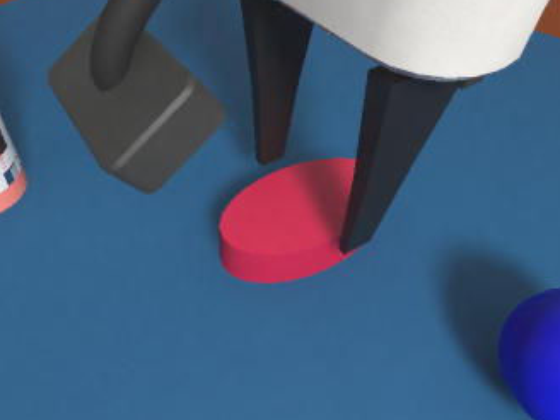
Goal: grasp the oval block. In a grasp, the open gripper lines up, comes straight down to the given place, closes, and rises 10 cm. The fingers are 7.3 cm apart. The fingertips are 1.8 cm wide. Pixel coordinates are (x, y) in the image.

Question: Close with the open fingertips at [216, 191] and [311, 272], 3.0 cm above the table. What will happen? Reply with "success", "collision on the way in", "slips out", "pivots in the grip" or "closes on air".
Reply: closes on air
